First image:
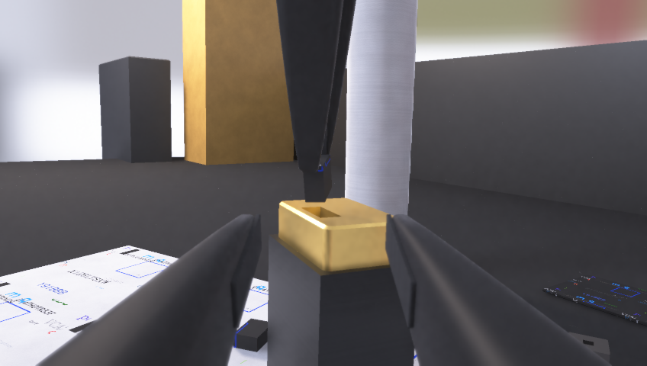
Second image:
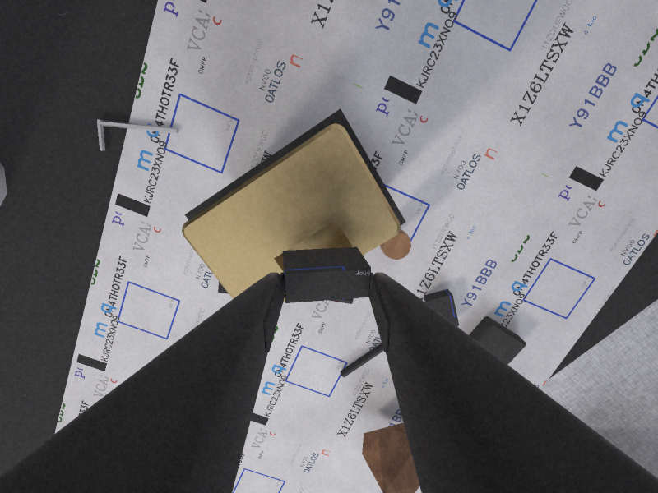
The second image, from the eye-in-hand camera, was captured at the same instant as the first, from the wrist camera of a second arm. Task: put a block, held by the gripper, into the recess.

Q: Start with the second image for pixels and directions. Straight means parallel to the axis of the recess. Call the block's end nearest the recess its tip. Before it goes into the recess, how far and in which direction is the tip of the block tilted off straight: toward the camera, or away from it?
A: 3.0° toward the camera
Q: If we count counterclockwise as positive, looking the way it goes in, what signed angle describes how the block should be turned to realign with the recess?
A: 32.4°
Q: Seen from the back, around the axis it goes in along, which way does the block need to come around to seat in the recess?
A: Counterclockwise
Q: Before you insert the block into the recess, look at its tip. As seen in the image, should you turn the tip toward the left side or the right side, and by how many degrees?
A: The right side, 9.0 degrees
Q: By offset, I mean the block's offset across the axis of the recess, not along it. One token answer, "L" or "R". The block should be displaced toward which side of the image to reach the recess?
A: L
